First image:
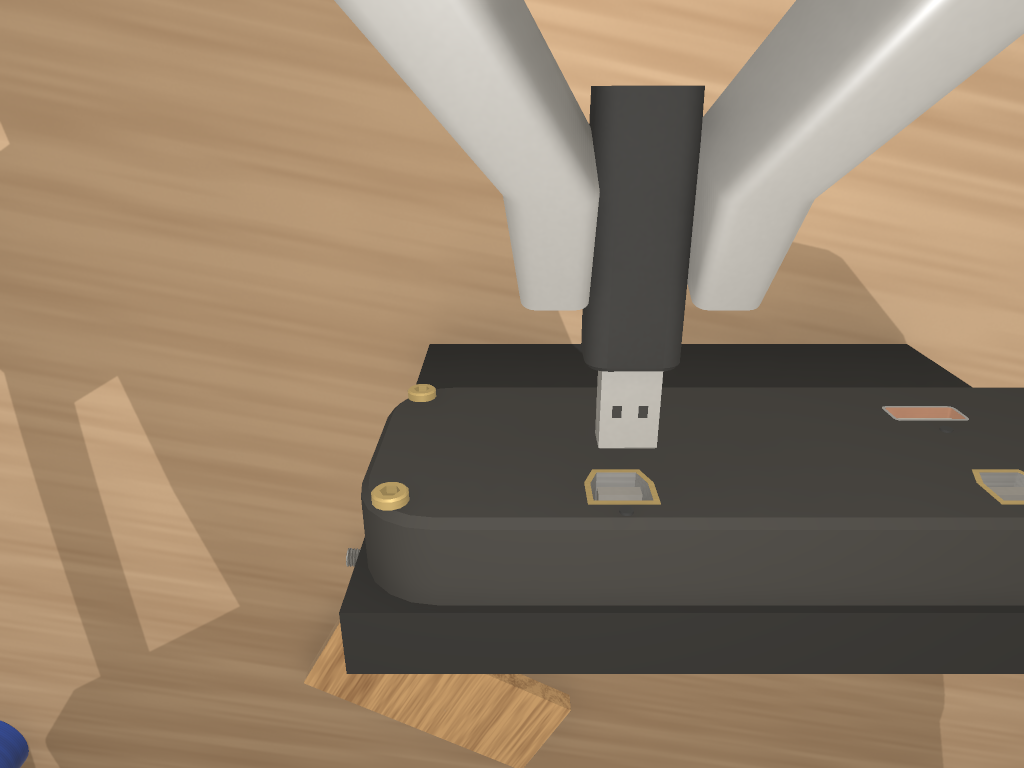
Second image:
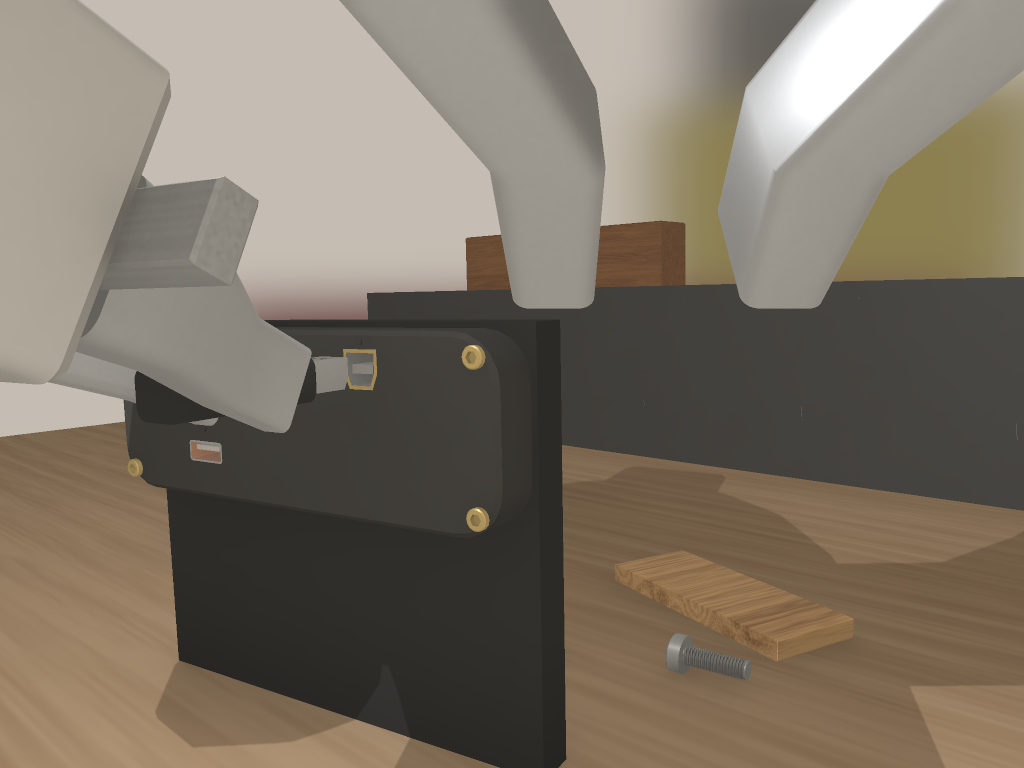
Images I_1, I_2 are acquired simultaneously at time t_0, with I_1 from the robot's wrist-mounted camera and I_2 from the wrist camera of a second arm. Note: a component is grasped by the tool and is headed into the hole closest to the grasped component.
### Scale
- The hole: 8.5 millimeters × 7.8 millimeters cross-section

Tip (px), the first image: [623, 436]
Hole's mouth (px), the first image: [619, 486]
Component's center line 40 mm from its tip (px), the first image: [642, 139]
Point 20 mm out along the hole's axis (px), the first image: [628, 359]
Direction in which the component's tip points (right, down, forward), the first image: [0.00, 0.92, 0.39]
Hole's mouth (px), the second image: [360, 369]
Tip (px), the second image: [335, 372]
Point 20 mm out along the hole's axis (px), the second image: [297, 377]
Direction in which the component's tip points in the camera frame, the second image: [0.52, -0.11, 0.85]
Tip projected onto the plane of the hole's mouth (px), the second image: [360, 369]
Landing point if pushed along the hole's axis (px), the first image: [620, 486]
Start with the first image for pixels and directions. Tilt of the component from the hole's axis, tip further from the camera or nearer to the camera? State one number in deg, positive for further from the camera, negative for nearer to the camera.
0
